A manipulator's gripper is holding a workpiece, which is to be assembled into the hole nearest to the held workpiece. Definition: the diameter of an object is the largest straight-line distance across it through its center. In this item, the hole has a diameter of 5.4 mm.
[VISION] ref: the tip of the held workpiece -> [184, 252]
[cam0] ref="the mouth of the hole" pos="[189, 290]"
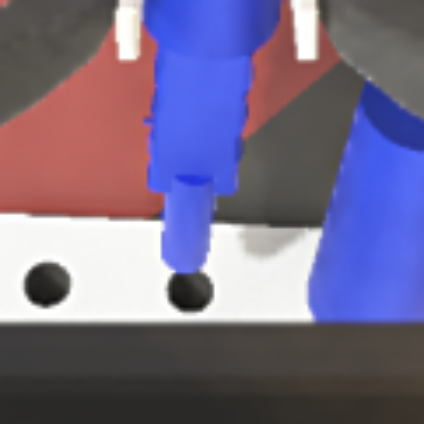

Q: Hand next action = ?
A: Move the workpiece 1.0 mm to the right and 0.8 mm further from the camera. Then slide it straight in.
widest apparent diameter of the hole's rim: 49 px
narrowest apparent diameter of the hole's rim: 46 px
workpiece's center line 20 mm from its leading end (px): [195, 150]
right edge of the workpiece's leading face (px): [209, 254]
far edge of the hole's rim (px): [192, 267]
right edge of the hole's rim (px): [214, 293]
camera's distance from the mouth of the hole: 19.2 cm
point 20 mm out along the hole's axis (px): [200, 196]
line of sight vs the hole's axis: 27 degrees
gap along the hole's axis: 9.9 mm
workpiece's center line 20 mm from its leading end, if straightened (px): [195, 150]
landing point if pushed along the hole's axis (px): [180, 296]
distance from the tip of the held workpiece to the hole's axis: 1.3 mm
